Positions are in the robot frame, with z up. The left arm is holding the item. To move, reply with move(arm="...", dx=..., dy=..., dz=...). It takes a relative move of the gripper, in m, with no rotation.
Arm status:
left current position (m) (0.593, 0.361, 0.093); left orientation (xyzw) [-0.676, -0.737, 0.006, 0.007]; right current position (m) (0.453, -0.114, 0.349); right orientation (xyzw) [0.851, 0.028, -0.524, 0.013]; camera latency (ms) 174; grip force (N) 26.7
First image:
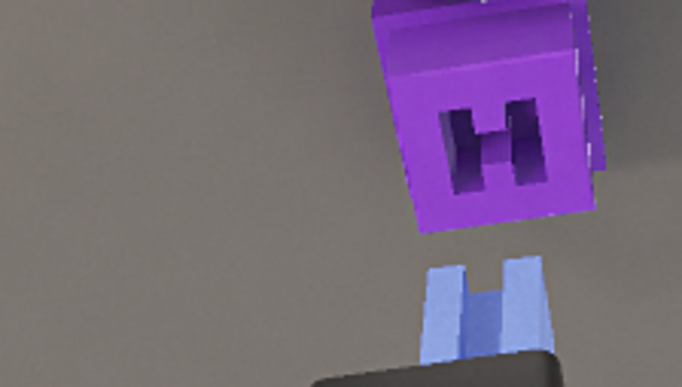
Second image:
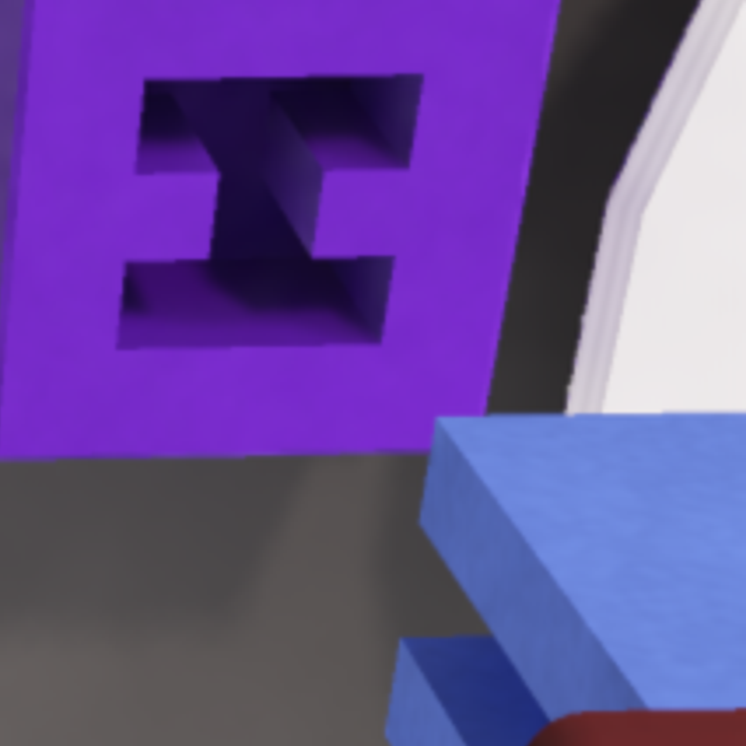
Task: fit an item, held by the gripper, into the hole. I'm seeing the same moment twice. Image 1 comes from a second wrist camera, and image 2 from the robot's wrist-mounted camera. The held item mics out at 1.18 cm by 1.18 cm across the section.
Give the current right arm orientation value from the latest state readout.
[0.851, 0.028, -0.524, 0.013]
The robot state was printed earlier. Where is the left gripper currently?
(0.593, 0.361, 0.093)
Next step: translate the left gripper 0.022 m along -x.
move(arm="left", dx=-0.022, dy=0.000, dz=0.000)
